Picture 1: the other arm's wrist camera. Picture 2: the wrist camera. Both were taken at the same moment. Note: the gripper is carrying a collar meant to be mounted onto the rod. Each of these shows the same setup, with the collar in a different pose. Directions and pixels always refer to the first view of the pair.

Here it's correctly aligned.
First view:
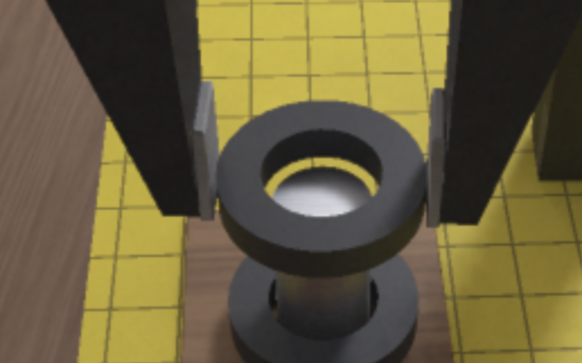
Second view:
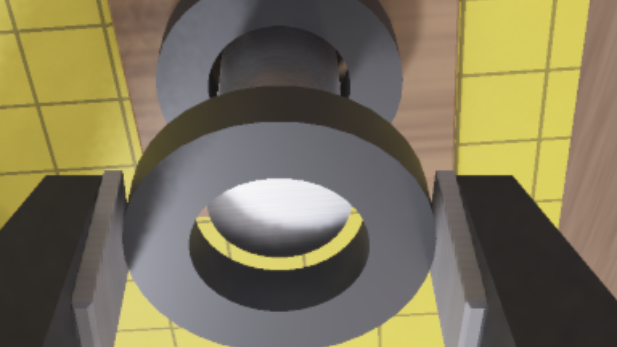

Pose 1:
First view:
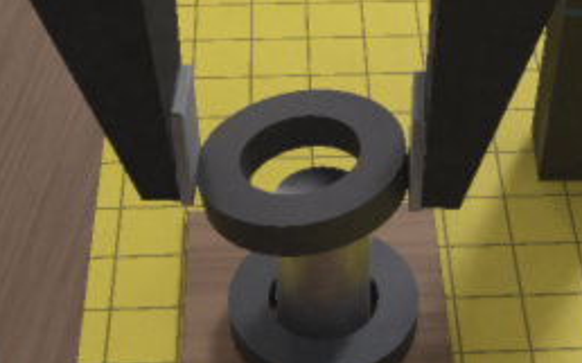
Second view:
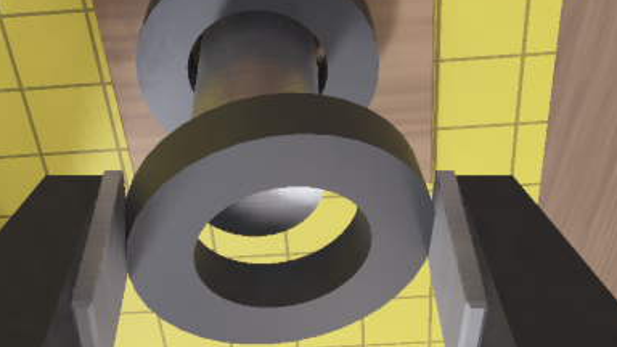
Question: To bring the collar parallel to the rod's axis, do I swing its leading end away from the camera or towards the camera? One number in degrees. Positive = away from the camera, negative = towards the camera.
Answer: 6

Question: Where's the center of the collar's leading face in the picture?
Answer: [306, 185]

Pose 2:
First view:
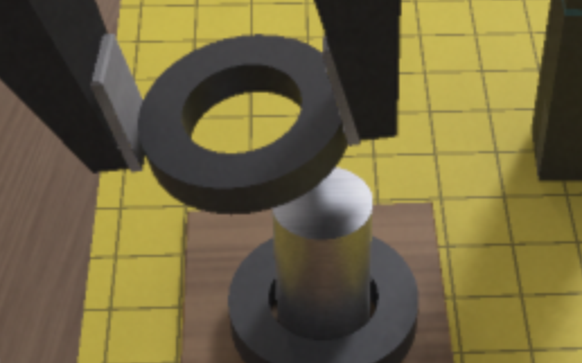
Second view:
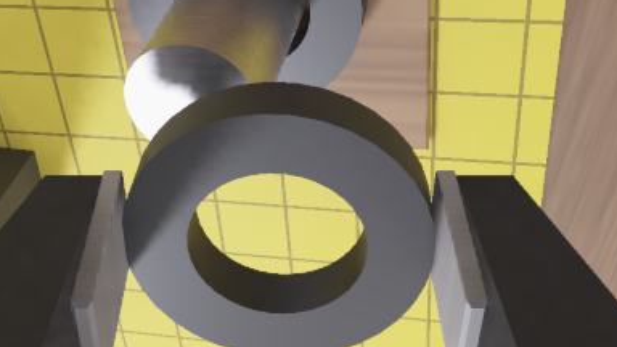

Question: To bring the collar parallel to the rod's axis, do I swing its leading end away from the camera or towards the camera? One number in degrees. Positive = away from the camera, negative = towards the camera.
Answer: -3

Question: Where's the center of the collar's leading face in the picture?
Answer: [249, 135]

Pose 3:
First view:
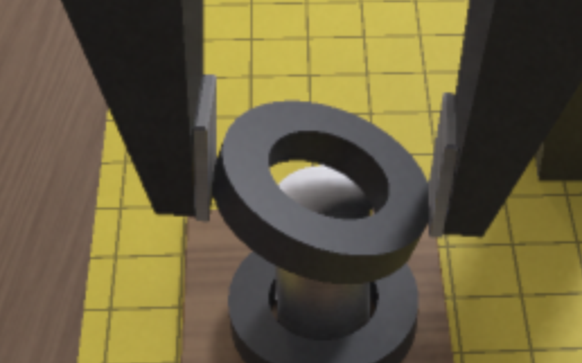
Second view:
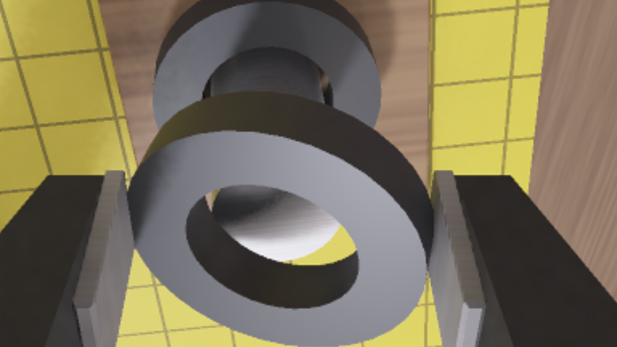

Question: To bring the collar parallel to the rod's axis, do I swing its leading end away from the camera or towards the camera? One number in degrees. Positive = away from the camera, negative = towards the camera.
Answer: 4

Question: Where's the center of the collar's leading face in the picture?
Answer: [316, 204]
